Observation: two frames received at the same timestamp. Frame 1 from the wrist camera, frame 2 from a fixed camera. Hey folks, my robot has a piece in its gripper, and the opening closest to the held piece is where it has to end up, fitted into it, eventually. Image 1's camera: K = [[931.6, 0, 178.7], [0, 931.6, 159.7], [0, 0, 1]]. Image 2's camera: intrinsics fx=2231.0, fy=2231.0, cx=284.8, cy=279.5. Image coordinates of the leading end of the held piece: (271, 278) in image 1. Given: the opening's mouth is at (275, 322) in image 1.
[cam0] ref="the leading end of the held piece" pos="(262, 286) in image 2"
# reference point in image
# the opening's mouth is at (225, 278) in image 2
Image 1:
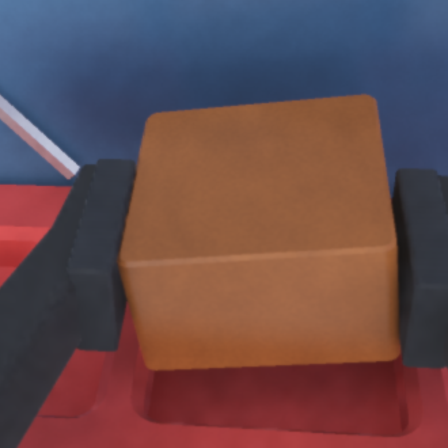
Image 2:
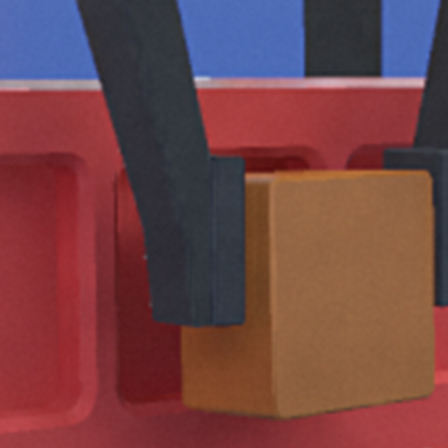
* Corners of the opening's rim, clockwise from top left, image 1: (167, 238), (388, 247), (412, 428), (140, 412)
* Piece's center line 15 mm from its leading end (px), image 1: (261, 210)
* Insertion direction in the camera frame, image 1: [0.03, 0.81, 0.58]
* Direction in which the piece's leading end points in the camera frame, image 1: [0.16, 0.80, 0.58]
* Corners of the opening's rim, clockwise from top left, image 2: (123, 162), (318, 156), (319, 386), (126, 407)
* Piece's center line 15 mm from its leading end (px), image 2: (323, 290)
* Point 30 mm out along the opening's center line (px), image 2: (329, 290)
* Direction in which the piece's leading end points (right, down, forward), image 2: [-0.70, -0.04, 0.71]
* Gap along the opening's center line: 10 mm
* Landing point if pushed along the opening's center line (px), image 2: (230, 282)
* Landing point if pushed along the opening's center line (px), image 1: (269, 318)
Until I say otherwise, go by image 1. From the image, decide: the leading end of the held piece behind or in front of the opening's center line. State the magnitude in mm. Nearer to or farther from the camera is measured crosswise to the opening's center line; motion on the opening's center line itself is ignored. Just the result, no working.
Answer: 1 mm behind
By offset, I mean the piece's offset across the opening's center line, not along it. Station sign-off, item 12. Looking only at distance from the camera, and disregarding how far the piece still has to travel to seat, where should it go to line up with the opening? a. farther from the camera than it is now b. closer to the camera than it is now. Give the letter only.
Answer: b
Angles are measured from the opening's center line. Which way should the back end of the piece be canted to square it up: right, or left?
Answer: It should be canted right.
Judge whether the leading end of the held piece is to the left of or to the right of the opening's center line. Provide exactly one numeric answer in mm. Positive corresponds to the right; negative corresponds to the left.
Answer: -1
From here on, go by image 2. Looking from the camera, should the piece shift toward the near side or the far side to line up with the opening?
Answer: Near side
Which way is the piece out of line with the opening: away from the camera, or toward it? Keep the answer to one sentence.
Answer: It is out of line away from the camera.
